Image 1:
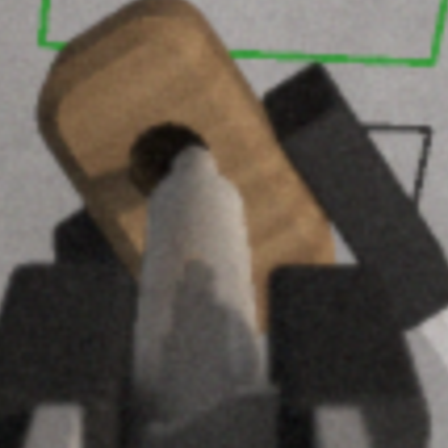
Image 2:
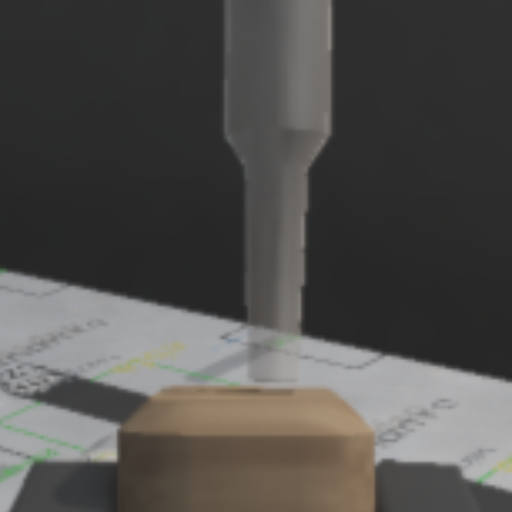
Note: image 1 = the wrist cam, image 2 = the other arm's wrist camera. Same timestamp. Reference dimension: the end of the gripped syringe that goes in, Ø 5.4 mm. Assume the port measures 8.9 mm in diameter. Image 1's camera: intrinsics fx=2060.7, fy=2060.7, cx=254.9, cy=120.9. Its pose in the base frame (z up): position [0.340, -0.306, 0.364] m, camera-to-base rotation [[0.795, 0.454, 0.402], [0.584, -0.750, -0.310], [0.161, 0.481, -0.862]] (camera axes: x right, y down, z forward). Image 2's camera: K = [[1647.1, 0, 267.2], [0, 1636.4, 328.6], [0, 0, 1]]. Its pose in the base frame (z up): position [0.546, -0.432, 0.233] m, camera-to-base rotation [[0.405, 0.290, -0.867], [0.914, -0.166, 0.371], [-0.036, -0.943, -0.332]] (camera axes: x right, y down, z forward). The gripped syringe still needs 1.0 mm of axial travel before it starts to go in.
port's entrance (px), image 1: (169, 164)
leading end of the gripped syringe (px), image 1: (194, 167)
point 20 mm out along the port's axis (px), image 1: (166, 209)
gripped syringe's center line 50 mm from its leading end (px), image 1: (196, 299)
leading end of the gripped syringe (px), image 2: (272, 381)
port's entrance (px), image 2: (247, 391)
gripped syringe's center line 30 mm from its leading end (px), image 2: (278, 39)
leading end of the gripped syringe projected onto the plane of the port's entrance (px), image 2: (272, 392)
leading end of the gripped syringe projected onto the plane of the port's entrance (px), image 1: (194, 165)
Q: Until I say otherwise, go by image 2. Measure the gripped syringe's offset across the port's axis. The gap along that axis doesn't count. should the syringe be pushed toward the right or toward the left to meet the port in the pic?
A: toward the left
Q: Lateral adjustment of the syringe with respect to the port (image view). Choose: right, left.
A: Left
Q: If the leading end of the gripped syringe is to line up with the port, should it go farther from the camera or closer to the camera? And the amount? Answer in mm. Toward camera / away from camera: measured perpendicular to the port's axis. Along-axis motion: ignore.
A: farther, 1 mm
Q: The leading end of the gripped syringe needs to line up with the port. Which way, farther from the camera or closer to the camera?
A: farther
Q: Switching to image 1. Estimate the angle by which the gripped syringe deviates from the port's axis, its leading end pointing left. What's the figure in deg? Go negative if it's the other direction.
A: 0
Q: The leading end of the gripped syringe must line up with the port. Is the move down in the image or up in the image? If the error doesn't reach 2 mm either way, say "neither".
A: neither
